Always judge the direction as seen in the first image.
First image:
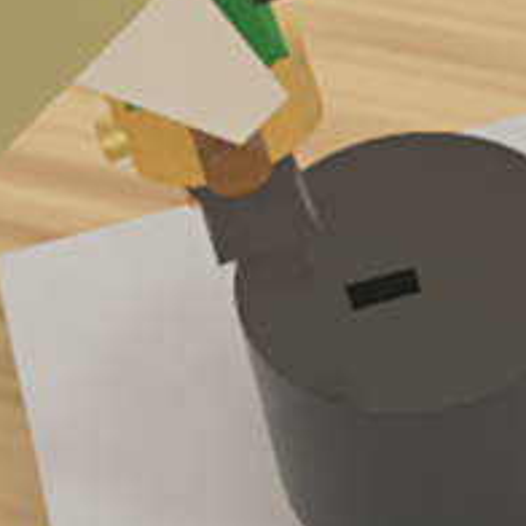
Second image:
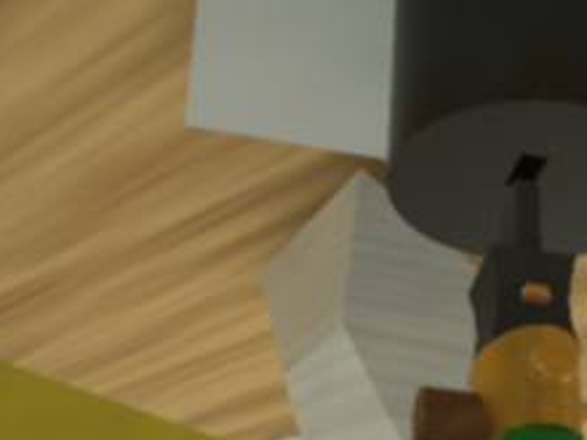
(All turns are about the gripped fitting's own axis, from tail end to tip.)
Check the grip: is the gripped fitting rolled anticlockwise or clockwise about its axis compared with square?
clockwise
